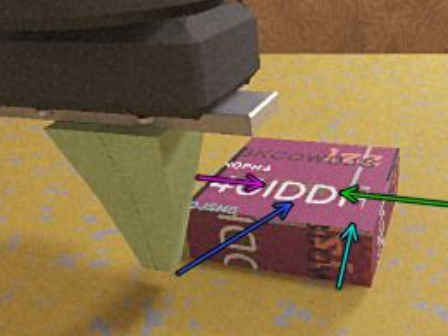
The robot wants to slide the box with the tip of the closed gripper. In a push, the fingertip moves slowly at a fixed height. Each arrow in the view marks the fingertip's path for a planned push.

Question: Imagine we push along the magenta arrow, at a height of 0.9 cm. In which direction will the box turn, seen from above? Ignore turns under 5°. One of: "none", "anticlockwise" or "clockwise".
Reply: clockwise
